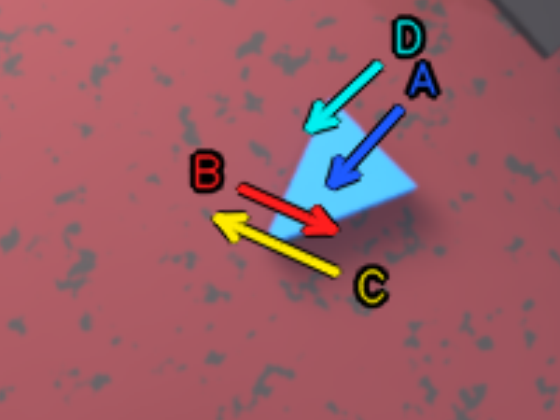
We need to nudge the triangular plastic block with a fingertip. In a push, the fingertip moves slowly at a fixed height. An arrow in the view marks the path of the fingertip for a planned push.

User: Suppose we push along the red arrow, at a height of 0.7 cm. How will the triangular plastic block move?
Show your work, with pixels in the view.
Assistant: The push goes from [241, 188] to [332, 229].
In the view, it goes mostly right.
The center of mass is at [336, 178].
The push's line passes below the center of mass.
Pushing right, below the center of mass, turns it counterclockwise.
Answer: It slides, and turns counterclockwise by about 55° (seen from above).
